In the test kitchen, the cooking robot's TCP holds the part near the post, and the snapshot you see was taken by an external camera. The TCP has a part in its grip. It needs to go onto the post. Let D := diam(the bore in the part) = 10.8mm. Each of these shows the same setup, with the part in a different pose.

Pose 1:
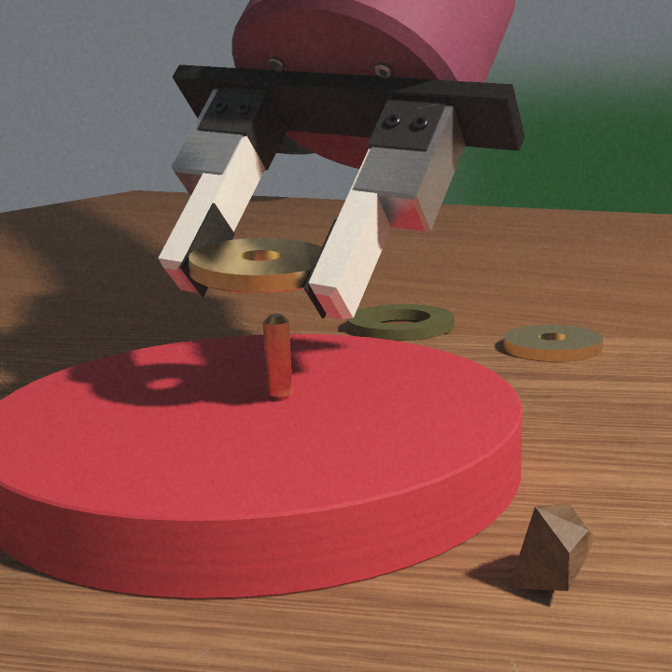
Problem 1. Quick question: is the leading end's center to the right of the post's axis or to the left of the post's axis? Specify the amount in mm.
left, 3.4 mm
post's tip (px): (275, 315)
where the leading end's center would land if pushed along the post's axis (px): (263, 318)

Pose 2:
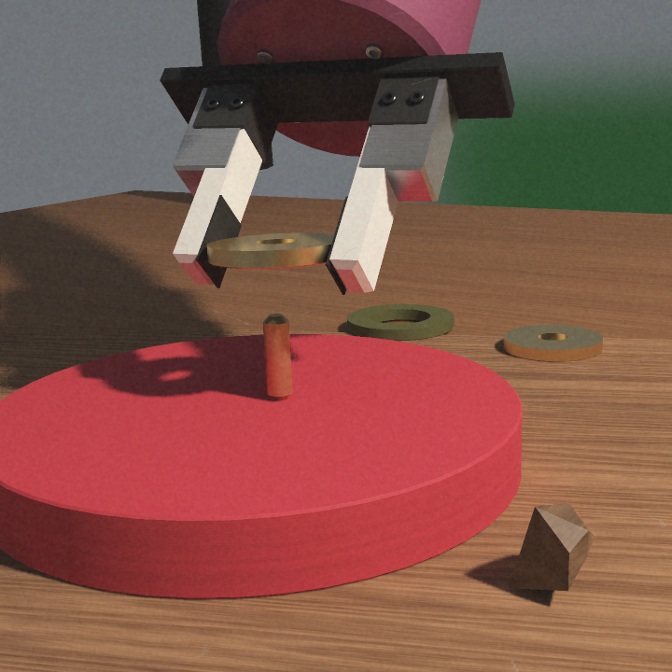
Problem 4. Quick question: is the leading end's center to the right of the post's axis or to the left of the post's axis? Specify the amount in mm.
right, 1.3 mm
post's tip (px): (275, 315)
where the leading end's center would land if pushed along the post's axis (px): (280, 313)

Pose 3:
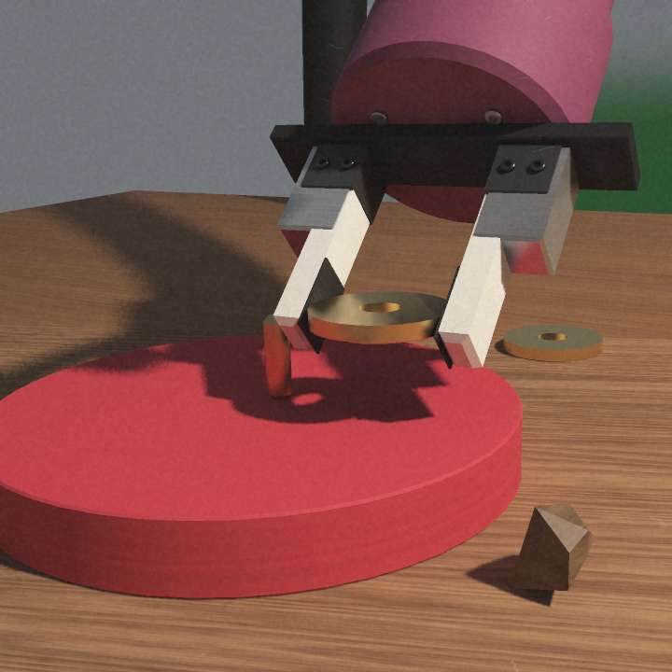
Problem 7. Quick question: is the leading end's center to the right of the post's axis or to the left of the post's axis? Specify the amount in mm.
right, 27.7 mm
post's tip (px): (275, 315)
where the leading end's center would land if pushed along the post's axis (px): (380, 325)

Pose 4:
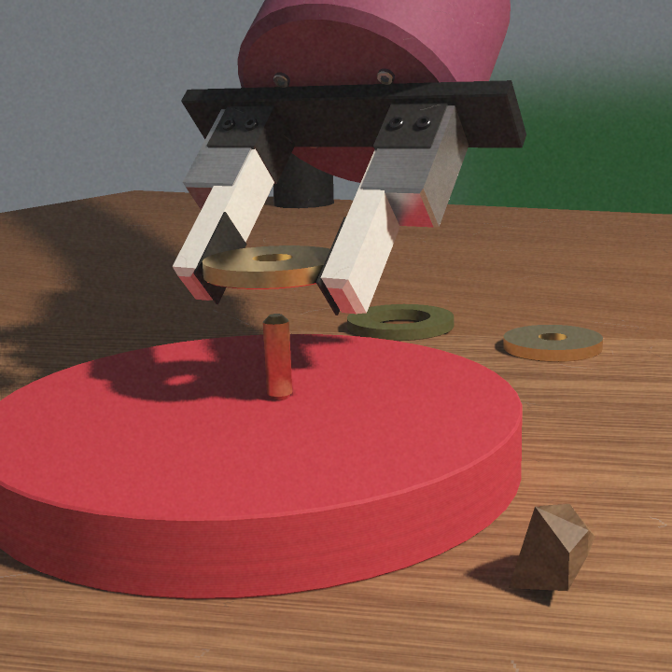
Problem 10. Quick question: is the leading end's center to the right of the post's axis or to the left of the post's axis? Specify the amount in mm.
0.0 mm
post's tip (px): (275, 315)
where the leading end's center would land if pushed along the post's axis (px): (275, 315)

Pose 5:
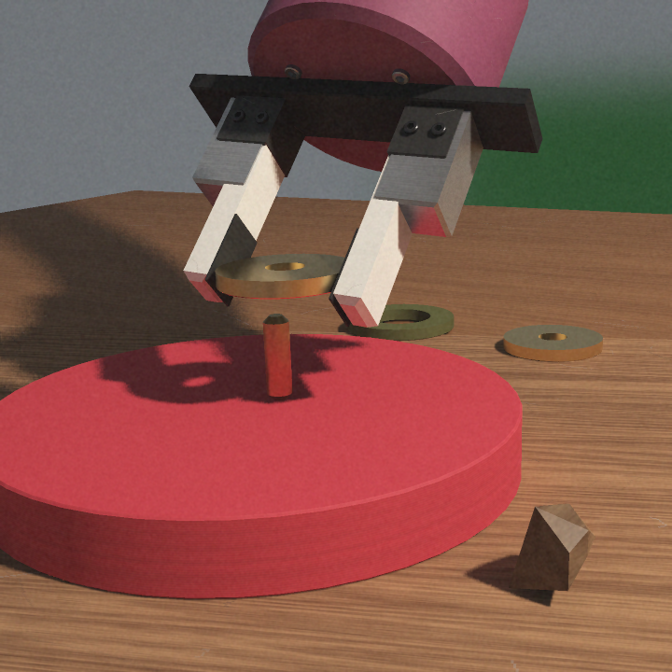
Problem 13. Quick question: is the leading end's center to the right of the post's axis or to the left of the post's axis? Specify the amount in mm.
right, 3.3 mm
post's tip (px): (275, 315)
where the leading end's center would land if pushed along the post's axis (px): (287, 315)

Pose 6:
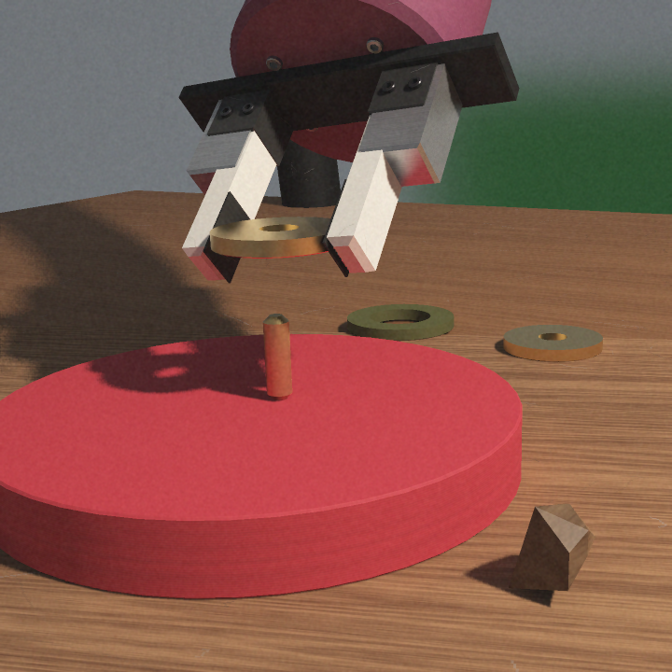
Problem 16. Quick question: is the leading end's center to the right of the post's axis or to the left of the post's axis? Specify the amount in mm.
right, 2.2 mm
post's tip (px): (275, 315)
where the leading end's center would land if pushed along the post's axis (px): (283, 311)

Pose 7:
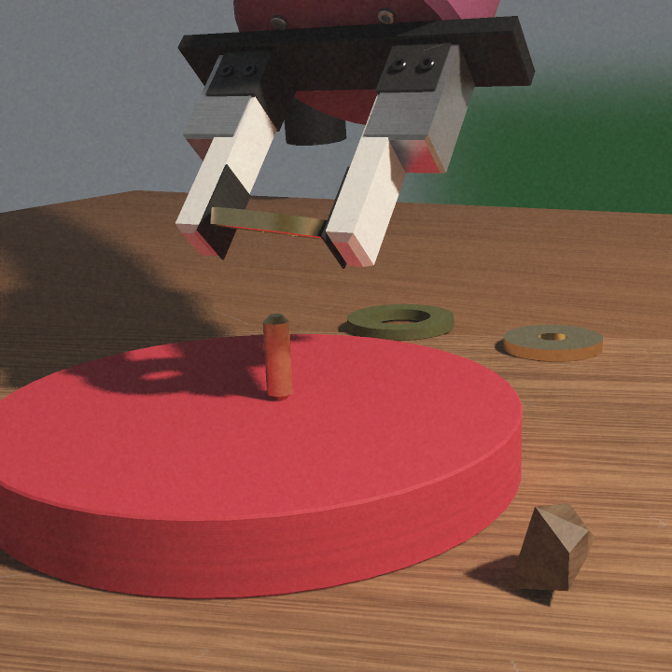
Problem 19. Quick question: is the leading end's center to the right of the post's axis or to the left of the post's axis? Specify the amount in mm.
right, 2.5 mm
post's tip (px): (275, 315)
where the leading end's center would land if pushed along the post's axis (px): (284, 316)

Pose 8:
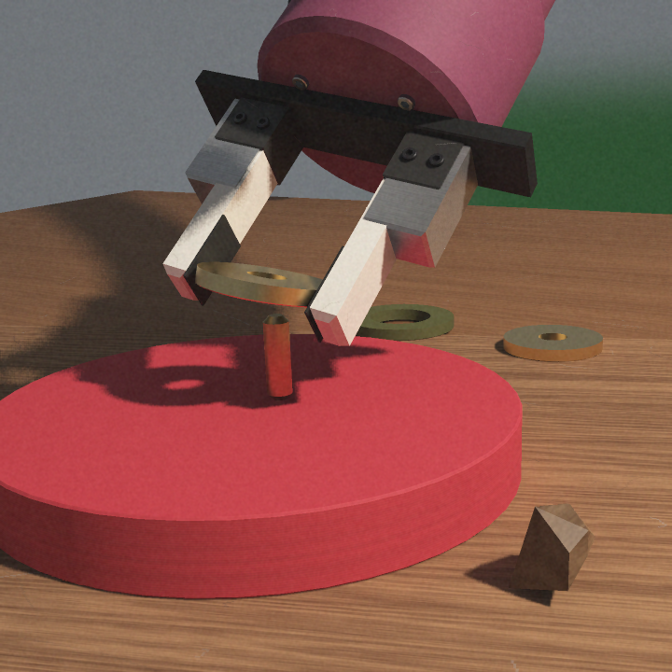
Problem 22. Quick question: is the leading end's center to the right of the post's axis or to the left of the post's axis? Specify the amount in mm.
left, 2.7 mm
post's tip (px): (275, 315)
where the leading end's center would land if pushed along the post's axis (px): (265, 317)
